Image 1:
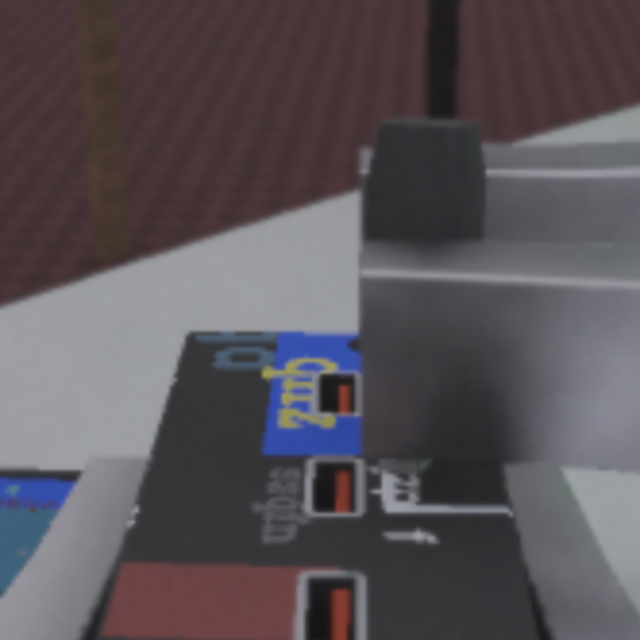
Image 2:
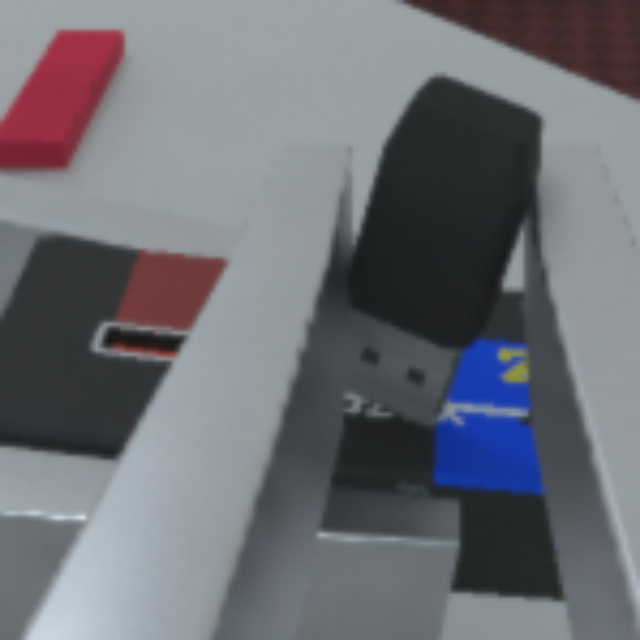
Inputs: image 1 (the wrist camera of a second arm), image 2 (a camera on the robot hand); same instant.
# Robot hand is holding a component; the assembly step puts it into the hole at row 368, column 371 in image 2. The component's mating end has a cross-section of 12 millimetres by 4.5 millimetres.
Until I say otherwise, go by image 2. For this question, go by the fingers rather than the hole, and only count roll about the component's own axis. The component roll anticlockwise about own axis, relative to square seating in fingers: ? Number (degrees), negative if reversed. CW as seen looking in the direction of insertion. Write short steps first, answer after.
Across its tip, its midline runs from [338, 374] to [437, 419]
Square in the fingers, that would run from [334, 384] to [440, 408]
So it's rolled about 20° clockwise
=> -20

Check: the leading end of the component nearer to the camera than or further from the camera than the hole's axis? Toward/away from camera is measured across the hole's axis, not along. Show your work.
Image 2: tip at [387, 397], hole at [371, 368]
Image 1: tip at [413, 459], hole at [334, 486]
Let g be the gap along the axis, d the offset away from image 2's camera, and s the offset to the right in image 2
s ≈ 2.2 mm
In image 2 it looks -2.9 mm out along the axis: 0.82 g + 0.57 d = -2.9
In image 1 it looks 8.5 mm across the axis (right is positive): -1.0 d + 0.03 s = 8.5
Solving: g = 2.3 mm, d = -8.4 mm
=> nearer

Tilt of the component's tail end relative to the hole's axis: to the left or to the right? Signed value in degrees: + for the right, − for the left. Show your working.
Tip at [387, 397]
30 mm back along its center line: [461, 163]
If it were straight, that would be at [417, 153]
The difference has a component of 44.7 px to the right
At about 10.05 px/mm, that's 44.7 / 10.05 = 4.4 mm
Its tail end leans asin(4.4 / 30) = 8° that way, so its tip points to the left
=> +8

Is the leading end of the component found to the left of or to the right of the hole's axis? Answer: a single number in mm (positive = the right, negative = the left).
+2.2

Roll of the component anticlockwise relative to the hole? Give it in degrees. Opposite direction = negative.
-19
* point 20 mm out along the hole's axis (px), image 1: [337, 312]
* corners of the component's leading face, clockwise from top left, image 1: [376, 472], [409, 442], [447, 447], [417, 478]
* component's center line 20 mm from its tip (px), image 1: [423, 278]
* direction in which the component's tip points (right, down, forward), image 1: [-0.03, 0.96, 0.28]
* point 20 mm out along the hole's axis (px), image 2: [388, 217]
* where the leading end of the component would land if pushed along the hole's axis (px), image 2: [385, 414]
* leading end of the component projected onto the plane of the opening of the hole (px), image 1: [412, 478]
